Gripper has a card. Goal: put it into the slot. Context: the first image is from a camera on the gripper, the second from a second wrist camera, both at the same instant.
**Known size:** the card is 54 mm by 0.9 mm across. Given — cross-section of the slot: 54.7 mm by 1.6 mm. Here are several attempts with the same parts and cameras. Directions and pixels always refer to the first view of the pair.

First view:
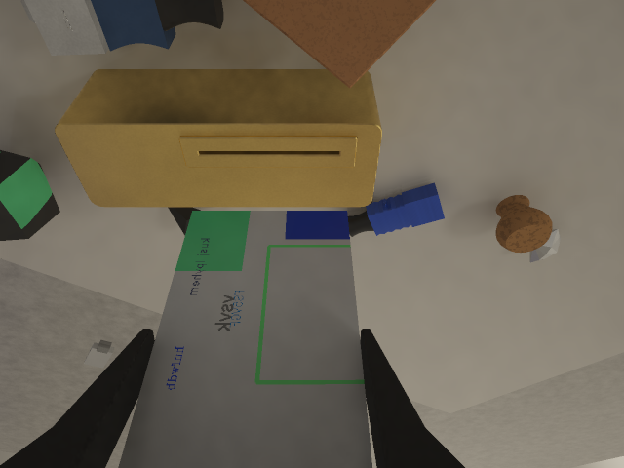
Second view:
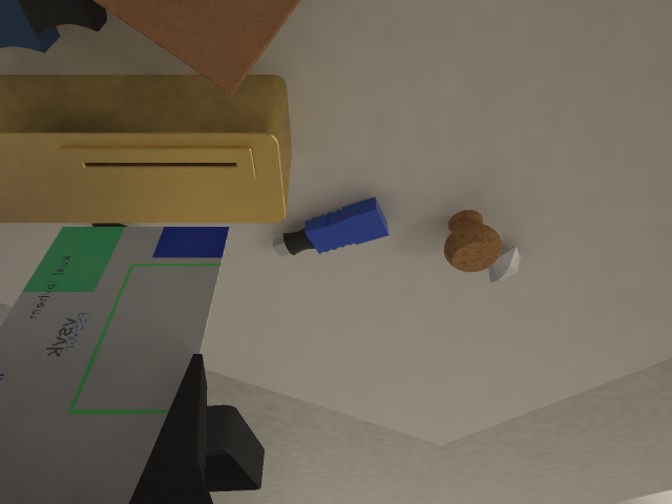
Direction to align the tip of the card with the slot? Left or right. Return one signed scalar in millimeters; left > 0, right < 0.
2.3
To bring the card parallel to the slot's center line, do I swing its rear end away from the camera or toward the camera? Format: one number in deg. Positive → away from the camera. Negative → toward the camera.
3
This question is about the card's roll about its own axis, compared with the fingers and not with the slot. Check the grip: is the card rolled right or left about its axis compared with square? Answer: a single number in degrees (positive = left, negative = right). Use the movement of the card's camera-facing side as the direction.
0
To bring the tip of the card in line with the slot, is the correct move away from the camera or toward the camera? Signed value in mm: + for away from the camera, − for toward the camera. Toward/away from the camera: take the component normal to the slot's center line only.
-3.2
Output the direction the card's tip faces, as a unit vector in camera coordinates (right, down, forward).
[0.00, -0.71, 0.71]

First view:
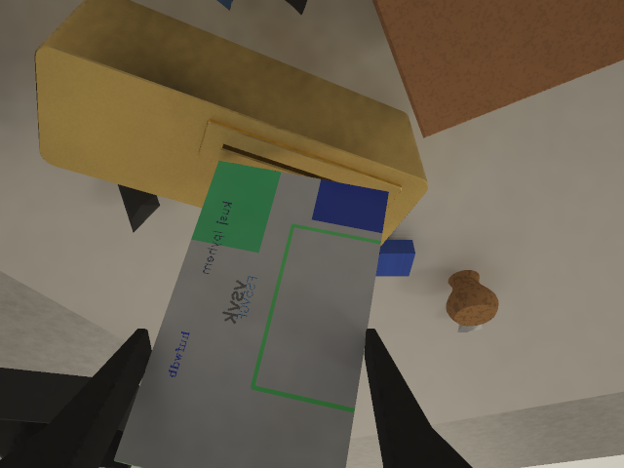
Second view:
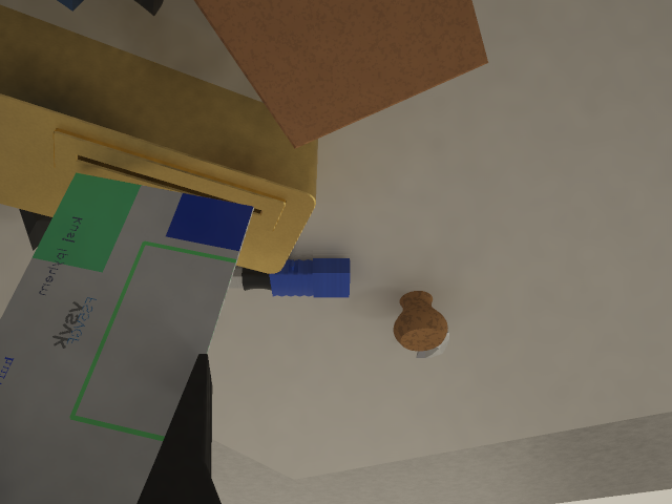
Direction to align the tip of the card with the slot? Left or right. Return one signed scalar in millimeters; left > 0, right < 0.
-0.4
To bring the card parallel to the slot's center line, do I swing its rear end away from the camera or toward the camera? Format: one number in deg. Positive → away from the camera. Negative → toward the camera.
-19
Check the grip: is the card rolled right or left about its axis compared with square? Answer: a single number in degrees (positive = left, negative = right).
0
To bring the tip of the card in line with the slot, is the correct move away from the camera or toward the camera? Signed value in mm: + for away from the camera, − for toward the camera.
4.4
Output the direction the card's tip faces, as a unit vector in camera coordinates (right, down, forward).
[0.21, -0.90, 0.39]

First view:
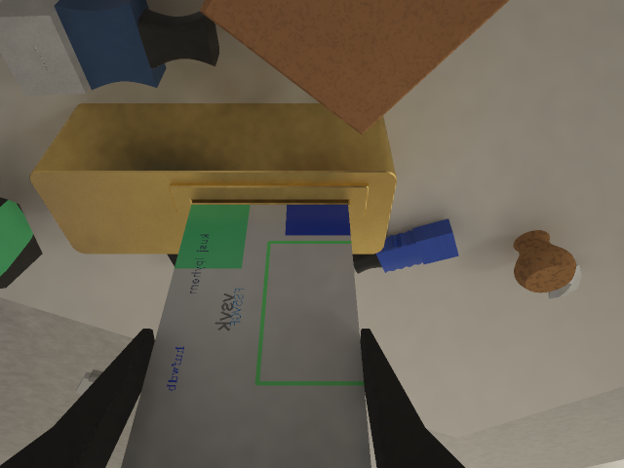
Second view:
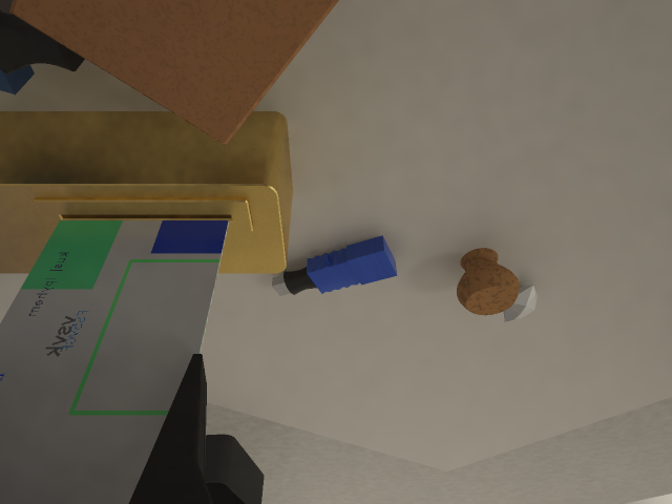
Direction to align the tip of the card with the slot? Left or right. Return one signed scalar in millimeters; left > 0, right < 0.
0.0
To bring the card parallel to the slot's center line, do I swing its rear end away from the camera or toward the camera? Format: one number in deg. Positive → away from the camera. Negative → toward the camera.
0
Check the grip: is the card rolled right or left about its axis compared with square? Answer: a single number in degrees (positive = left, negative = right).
0
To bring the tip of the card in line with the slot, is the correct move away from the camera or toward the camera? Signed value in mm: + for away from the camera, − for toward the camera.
0.0
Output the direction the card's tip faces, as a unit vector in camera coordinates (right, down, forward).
[0.00, -0.74, 0.67]

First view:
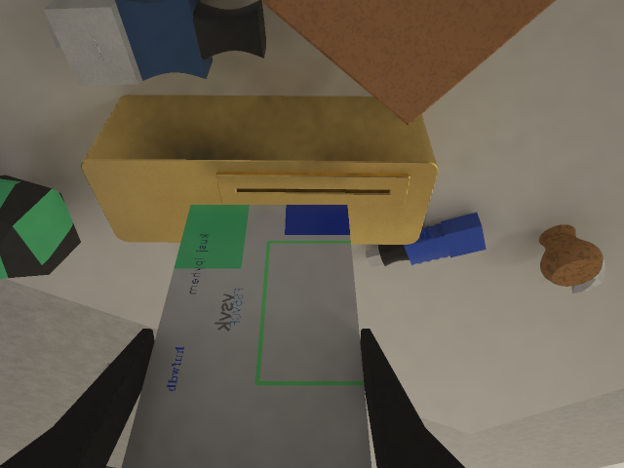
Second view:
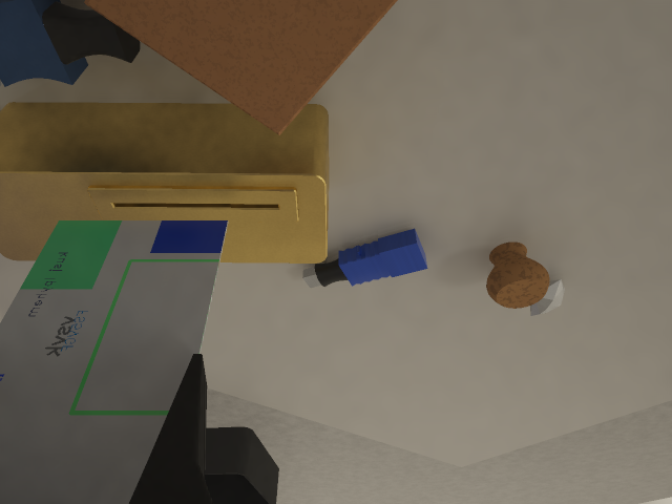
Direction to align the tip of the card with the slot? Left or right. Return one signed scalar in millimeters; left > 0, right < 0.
-15.0
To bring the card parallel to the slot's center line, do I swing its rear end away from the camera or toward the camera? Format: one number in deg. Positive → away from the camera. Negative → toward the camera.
0
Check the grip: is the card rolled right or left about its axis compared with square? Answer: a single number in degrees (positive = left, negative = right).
0
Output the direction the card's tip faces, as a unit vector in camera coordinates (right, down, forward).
[0.00, -0.74, 0.67]
